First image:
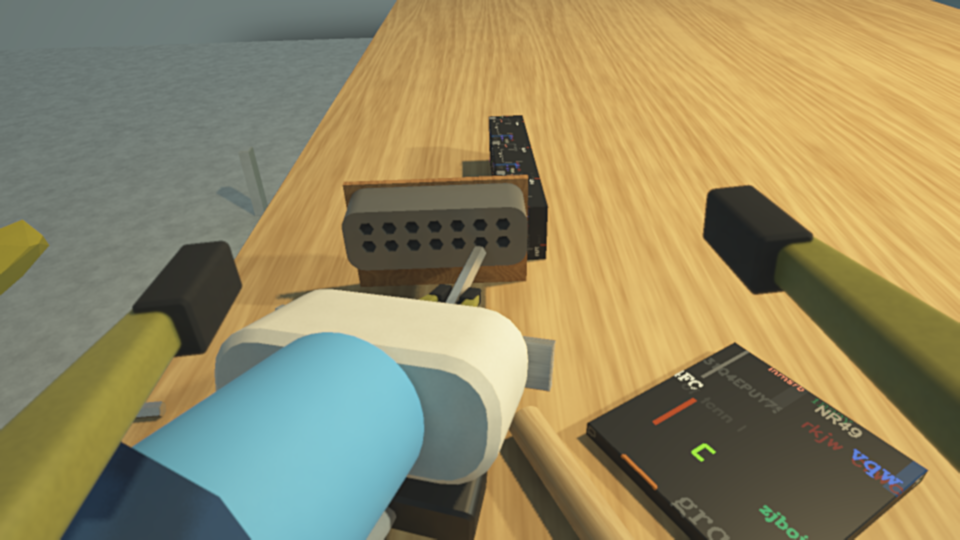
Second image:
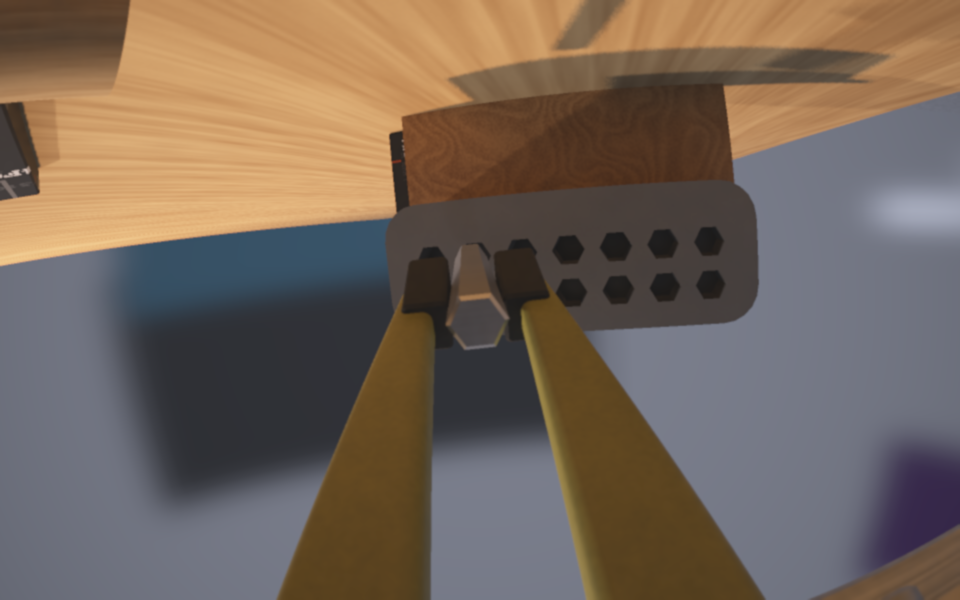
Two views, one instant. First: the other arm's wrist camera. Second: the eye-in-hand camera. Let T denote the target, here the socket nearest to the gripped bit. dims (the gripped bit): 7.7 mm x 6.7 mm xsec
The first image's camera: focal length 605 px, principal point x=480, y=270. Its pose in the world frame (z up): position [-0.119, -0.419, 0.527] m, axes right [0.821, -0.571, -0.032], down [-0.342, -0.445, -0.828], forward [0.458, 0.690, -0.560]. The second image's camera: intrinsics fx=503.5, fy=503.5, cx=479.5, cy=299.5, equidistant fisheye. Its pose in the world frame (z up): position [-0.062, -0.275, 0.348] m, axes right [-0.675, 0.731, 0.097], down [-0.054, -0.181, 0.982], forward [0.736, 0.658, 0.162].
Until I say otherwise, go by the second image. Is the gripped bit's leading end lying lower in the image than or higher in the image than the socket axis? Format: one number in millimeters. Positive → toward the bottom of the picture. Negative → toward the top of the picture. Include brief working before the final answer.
Tip at x=470, y=258, socket at x=475, y=256
Gap along the axis ≈ 8.2 mm
Pushed straight in, it lands at x=478, y=254
Its miss has a component of 2.0 px toward the top of the picture
Scale that way ≈ 3.85 px/mm
Offset = 2.0 / 3.85 = 0.5 mm
So: -0.5
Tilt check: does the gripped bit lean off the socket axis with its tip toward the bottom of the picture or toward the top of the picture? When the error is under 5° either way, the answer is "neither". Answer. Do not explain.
neither
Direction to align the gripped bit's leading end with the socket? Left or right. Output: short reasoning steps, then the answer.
Tip at x=470, y=258, socket at x=475, y=256
Gap along the axis ≈ 8.2 mm
Pushed straight in, it lands at x=478, y=254
Its miss has a component of 3.2 px right
Scale that way ≈ 3.77 px/mm
Offset = 3.2 / 3.77 = 0.8 mm
So: left
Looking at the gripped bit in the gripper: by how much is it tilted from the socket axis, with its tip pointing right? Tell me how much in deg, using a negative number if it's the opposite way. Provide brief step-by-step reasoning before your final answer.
Tip at x=470, y=258
50 mm back along its center line: x=475, y=300
If it were straight, that would be at x=387, y=292
The difference has a component of 84.6 px right
At about 6.49 px/mm, that's 84.6 / 6.49 = 13.0 mm
Its rear end leans asin(13.0 / 50) = 15° that way, so its tip points left
So: -15
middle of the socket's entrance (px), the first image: x=480, y=242
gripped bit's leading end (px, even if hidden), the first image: x=479, y=251
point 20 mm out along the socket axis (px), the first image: x=481, y=263
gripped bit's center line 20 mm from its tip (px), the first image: x=469, y=271
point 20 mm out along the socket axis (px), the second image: x=453, y=265
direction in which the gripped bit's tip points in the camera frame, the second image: [-0.03, -0.20, 0.98]
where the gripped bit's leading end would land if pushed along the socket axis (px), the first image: x=479, y=243
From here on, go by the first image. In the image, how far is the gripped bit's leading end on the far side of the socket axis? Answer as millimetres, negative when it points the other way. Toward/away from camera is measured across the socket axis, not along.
0.4
